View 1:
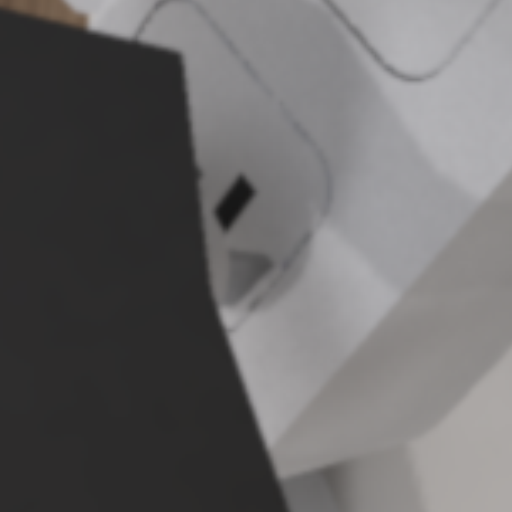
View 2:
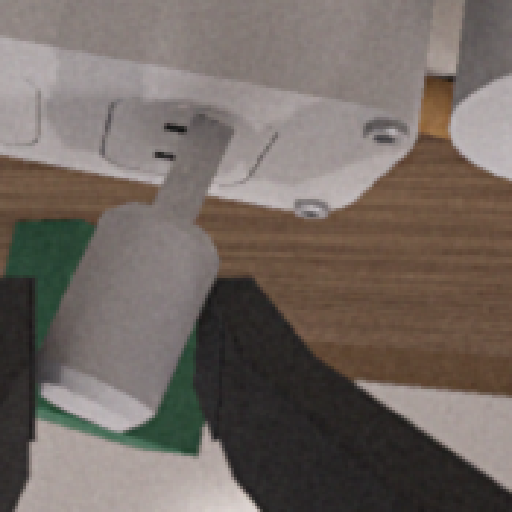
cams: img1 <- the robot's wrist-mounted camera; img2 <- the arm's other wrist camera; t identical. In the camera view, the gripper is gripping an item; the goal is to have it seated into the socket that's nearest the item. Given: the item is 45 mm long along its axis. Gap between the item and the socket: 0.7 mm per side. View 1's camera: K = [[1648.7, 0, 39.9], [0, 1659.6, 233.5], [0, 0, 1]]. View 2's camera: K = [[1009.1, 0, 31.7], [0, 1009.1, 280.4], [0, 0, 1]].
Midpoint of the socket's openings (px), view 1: [195, 164]
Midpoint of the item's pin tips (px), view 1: [216, 235]
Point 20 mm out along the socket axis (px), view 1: [55, 176]
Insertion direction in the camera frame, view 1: [0.74, -0.09, 0.67]
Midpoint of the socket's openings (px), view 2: [183, 145]
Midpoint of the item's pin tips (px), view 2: [207, 136]
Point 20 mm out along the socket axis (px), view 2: [161, 266]
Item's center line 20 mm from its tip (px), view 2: [154, 253]
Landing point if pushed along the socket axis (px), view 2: [208, 131]
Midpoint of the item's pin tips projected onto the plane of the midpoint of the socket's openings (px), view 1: [222, 234]

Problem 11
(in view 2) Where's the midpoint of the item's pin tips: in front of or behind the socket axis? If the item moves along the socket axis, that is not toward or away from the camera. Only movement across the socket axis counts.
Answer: In front

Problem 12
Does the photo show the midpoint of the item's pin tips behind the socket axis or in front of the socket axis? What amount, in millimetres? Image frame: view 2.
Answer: 7 mm in front

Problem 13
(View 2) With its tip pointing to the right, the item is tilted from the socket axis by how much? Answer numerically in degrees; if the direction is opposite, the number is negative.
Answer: +14

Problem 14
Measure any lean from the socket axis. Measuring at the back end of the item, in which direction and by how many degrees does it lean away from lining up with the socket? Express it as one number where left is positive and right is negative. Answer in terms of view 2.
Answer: +14°

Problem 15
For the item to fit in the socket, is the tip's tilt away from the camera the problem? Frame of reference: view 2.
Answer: Yes

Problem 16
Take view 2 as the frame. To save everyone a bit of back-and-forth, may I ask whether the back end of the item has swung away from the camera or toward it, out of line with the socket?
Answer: Toward

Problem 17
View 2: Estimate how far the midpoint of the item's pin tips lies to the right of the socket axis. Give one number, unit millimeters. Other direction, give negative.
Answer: +3

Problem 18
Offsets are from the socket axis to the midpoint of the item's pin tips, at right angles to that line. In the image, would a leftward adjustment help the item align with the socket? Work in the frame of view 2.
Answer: Yes

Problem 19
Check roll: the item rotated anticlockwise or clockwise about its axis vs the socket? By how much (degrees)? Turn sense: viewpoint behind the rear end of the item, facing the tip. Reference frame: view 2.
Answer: 0°

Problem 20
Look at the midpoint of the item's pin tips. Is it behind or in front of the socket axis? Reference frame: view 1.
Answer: In front

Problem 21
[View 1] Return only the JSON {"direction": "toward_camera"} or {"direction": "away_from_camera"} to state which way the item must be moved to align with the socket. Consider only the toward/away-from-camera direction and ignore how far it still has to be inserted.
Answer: {"direction": "away_from_camera"}

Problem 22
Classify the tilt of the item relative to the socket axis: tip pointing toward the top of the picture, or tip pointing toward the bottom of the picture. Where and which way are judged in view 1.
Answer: Down

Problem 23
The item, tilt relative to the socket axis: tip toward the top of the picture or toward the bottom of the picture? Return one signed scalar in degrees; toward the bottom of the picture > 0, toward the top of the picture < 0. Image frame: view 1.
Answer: +8
